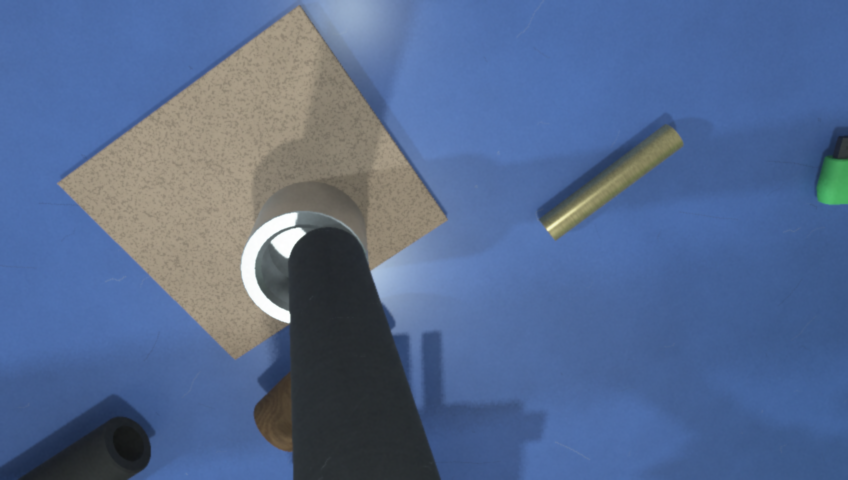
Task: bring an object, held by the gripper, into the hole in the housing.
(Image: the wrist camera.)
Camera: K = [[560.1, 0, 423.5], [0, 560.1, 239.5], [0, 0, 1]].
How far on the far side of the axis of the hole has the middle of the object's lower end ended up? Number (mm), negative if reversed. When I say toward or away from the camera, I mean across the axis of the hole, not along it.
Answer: -4.7
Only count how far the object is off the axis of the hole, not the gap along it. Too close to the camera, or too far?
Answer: Too close.
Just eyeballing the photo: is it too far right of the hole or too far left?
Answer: It's too far right.
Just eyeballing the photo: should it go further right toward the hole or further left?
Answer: It should go further left.
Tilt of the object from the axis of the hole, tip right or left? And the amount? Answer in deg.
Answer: left, 6.0°
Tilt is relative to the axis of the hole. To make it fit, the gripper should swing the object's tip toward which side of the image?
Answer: Right
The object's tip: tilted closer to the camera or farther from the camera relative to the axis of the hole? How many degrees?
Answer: farther, 1.2°
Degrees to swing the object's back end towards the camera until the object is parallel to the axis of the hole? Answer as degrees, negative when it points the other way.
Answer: -1.2
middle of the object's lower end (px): [327, 262]
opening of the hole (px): [305, 270]
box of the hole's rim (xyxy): [260, 230, 349, 309]
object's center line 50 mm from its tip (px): [341, 341]
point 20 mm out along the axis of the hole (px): [301, 298]
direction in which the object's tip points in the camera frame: [-0.23, -0.37, 0.90]
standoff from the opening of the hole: 1.5 mm
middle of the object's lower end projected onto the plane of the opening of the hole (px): [327, 260]
